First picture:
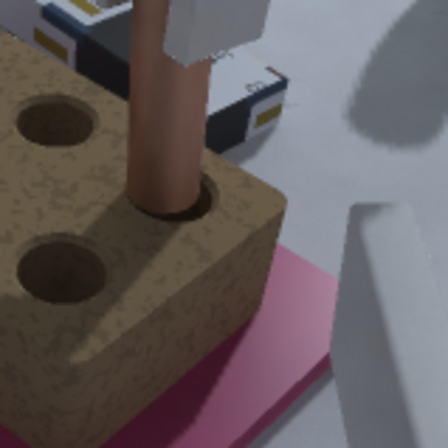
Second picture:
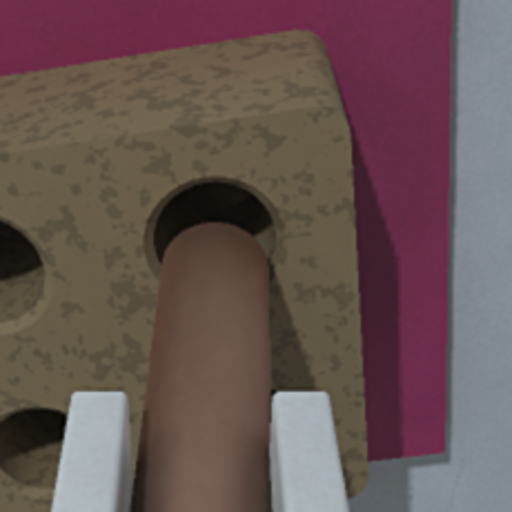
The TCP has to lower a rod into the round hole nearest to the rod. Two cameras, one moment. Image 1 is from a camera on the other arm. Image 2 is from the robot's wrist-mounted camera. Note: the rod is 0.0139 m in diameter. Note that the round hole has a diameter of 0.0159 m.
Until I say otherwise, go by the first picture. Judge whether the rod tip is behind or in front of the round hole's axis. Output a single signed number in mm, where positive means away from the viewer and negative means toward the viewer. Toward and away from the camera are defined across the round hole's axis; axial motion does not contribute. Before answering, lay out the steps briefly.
The first picture: tip at (162, 194), round hole at (172, 191)
The second picture: tip at (215, 266), round hole at (214, 244)
Let g be the gap along the axis, d the offset away from the first picture's camera, and s the offset to the right in the first picture
s ≈ -1.8 mm
In the first picture it looks -0.9 mm out along the axis: 0.78 g + 0.63 d = -0.9
In the second picture it looks 2.7 mm out along the axis: 0.46 g - 0.67 d - 0.58 s = 2.7
Solving: g = 0.5 mm, d = -2.1 mm
Answer: -2.1
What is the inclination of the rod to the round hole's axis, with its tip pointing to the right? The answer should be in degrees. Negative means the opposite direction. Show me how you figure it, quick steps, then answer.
Tip at (162, 194)
20 mm back along its center line: (167, 107)
If it were straight, that would be at (175, 107)
The difference has a component of 7.4 px to the left
At about 5.66 px/mm, that's 7.4 / 5.66 = 1.3 mm
Its tail end leans asin(1.3 / 20) = 4° that way, so its tip points to the right
Answer: +4
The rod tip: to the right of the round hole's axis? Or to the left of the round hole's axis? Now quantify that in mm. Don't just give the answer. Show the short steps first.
Tip at (162, 194), round hole at (172, 191)
Gap along the axis ≈ 0.5 mm
Pushed straight in, it lands at (162, 196)
Its miss has a component of 9.4 px to the left
Scale that way ≈ 5.25 px/mm
Offset = 9.4 / 5.25 = 1.8 mm
Answer: Left, 1.8 mm
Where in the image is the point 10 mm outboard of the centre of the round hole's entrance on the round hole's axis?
(179, 149)
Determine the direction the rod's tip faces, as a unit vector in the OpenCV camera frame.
[-0.04, 0.70, 0.71]
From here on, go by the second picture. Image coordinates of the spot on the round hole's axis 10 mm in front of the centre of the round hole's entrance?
(215, 284)
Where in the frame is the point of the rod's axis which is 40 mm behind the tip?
(203, 477)
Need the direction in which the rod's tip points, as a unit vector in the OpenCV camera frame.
[0.04, -0.70, 0.71]
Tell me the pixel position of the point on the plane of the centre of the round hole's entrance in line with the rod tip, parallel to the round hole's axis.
(215, 264)
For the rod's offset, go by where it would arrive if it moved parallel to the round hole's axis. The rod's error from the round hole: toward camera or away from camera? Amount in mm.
Away from camera, 2.8 mm.
